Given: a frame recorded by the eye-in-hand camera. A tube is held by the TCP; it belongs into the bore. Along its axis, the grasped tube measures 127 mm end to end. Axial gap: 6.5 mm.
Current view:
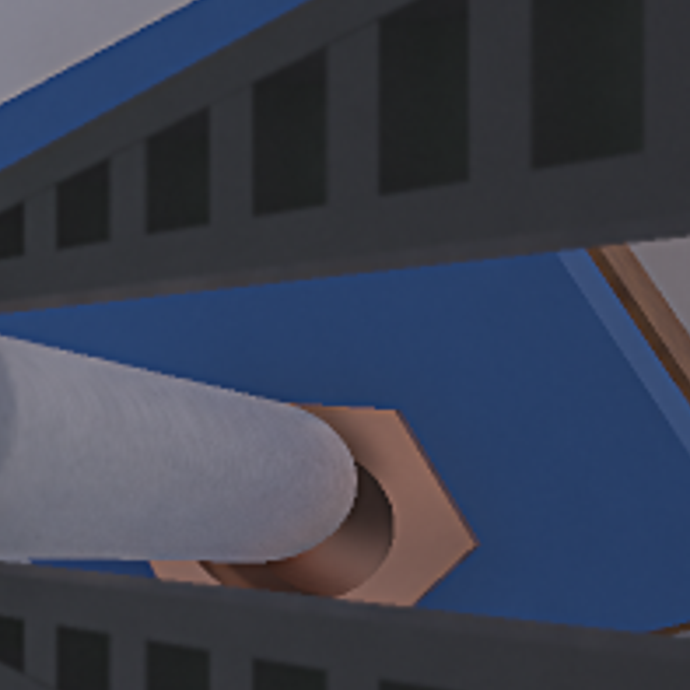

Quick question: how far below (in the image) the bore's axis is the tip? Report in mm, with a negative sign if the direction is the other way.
-6
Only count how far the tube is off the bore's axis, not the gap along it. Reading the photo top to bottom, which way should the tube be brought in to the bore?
Toward the bottom
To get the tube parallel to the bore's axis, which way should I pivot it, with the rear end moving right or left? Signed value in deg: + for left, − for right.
1
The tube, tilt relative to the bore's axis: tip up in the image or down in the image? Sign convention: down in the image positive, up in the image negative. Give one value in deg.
2
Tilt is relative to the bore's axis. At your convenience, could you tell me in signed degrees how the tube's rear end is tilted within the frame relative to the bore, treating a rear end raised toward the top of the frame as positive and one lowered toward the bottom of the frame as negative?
+2°
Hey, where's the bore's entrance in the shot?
x=284, y=522
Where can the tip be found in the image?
x=248, y=480
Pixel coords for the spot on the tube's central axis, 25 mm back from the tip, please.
x=190, y=473
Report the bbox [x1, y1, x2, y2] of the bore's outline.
[182, 440, 394, 604]
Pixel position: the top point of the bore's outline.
x=281, y=440
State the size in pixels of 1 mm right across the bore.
9.5
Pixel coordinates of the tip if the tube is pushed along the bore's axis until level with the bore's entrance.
x=263, y=480
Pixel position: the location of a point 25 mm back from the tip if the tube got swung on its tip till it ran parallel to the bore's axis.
x=184, y=478
